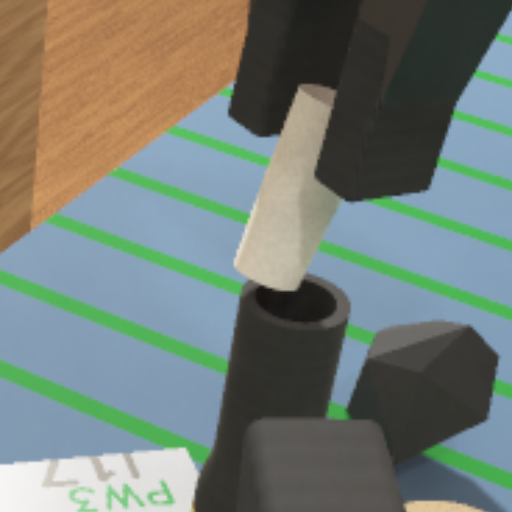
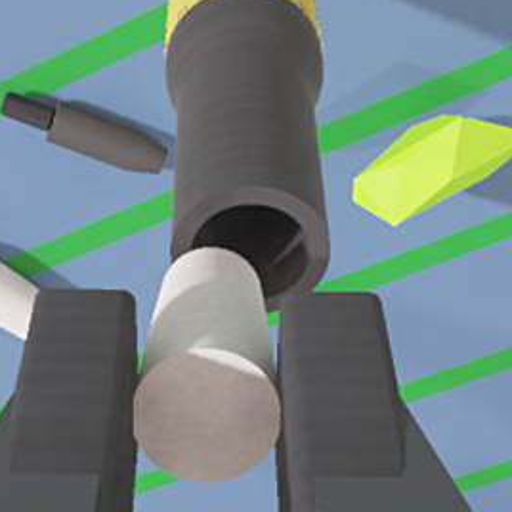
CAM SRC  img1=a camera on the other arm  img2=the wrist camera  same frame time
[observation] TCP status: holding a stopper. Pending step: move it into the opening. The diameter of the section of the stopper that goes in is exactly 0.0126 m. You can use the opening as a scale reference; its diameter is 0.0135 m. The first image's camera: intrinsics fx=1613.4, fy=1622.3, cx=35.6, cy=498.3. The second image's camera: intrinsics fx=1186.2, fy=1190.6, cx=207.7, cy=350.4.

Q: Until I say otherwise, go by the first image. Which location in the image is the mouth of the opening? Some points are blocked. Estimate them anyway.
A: x=295, y=299
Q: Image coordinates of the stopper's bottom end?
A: x=265, y=275
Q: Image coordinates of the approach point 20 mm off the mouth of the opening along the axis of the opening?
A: x=317, y=189
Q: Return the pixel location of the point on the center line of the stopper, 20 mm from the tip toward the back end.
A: x=314, y=160
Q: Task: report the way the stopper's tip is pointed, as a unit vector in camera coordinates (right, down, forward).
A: [-0.32, 0.83, 0.46]
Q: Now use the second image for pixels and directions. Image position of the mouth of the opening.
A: x=250, y=253
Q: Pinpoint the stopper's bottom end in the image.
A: x=211, y=295
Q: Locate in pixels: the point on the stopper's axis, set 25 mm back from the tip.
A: x=207, y=393
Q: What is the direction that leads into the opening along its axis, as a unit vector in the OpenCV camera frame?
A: [0.01, -0.67, 0.75]
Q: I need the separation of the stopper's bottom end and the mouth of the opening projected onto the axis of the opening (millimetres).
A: 3.1 mm
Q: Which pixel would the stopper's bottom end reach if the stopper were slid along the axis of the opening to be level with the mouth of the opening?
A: x=211, y=278
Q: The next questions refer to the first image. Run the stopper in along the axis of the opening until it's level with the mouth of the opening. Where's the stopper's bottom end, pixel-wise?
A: x=262, y=291
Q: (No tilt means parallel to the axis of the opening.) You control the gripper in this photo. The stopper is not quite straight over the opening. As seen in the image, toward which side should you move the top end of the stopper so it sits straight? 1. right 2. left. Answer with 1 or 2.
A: 2
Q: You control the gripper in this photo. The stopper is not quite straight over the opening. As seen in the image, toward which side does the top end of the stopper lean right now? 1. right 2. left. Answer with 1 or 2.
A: 1
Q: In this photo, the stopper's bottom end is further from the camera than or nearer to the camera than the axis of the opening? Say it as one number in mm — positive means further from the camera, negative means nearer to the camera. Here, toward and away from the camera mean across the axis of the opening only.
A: 0.8
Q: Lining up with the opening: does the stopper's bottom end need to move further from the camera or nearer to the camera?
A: Nearer
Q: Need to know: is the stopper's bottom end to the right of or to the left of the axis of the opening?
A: Left
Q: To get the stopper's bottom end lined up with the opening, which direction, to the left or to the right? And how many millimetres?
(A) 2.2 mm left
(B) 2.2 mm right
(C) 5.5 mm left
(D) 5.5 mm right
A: D
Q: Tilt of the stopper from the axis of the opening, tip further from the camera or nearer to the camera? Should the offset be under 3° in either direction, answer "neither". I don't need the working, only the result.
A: Nearer
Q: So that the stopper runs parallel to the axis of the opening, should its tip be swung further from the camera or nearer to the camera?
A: Further
